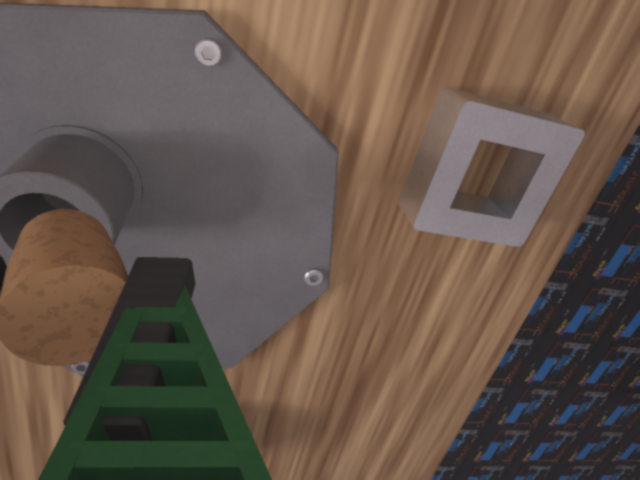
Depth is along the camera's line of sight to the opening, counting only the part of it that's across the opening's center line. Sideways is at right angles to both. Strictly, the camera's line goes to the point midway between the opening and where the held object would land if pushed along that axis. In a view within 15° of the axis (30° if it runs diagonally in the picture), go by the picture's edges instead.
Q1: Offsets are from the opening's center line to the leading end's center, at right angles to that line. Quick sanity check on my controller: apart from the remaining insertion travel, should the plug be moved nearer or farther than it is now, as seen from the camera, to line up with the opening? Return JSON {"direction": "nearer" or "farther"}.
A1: {"direction": "farther"}

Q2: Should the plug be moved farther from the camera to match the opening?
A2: Yes

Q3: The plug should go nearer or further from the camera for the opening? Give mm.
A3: Further, 8.8 mm.

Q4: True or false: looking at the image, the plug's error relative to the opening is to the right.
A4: True

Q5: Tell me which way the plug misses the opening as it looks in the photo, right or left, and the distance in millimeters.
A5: Right, 4.5 millimeters

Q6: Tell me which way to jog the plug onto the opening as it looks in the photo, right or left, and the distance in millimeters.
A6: Left, 4.5 millimeters

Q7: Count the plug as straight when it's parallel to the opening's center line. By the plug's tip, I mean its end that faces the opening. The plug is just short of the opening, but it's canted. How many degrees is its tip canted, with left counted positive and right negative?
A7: +15°

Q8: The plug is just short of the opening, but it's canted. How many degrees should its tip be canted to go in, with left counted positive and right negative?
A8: -15°

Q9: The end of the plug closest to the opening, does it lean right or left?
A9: It leans left.
